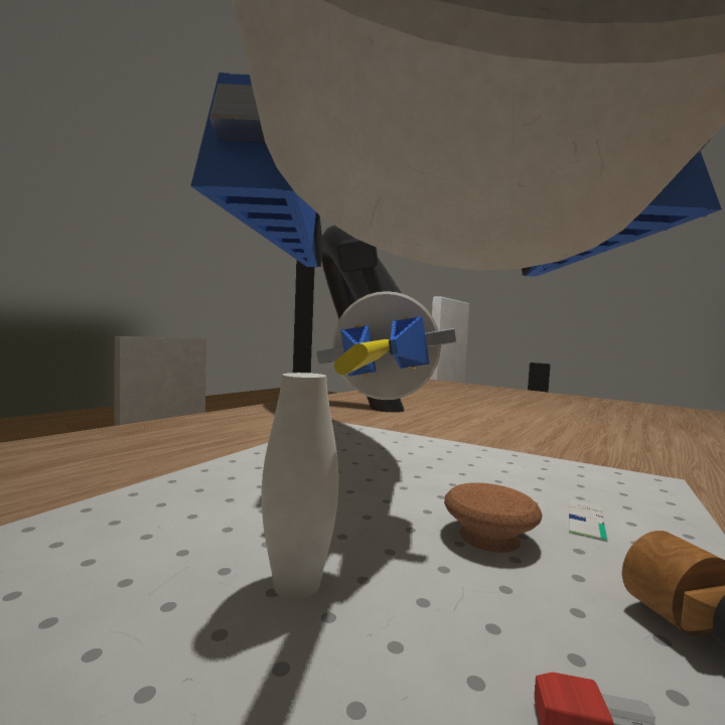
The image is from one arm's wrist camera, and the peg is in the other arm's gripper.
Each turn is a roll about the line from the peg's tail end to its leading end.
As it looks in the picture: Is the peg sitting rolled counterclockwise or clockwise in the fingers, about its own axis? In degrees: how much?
Counterclockwise, 30 degrees
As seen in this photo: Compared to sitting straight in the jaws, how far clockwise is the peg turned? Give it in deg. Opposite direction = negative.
-30
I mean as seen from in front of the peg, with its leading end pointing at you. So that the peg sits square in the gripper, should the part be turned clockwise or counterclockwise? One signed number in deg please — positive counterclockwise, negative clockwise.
-30
